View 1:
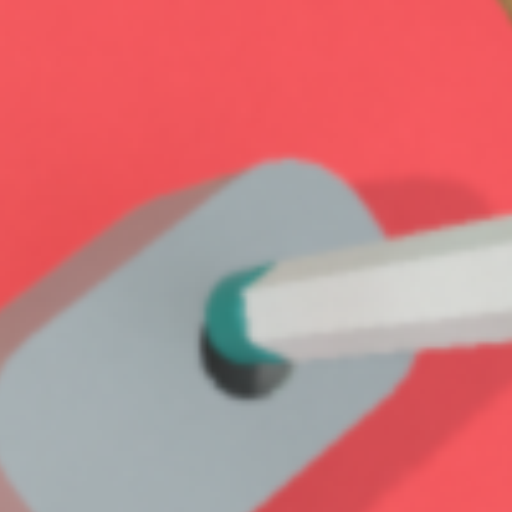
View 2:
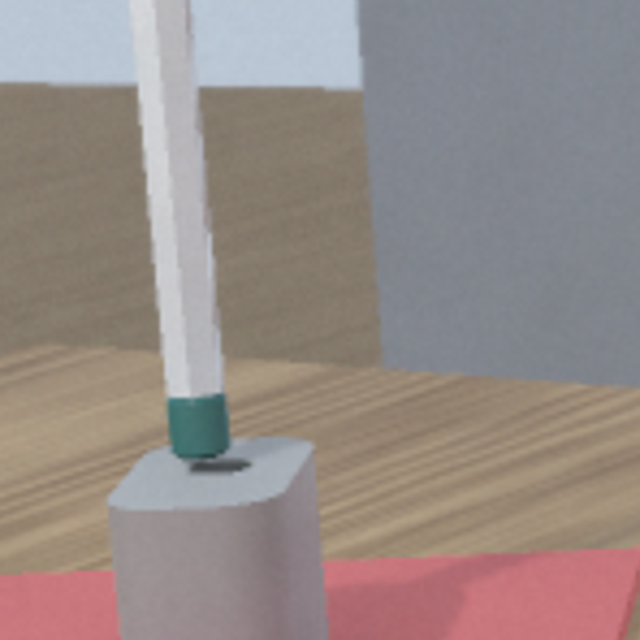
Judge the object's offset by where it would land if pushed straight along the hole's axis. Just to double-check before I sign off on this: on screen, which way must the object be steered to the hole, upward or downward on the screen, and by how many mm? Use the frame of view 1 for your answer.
Downward, 3 mm
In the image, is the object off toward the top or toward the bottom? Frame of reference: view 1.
Top
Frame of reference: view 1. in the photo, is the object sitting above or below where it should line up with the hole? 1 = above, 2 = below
1
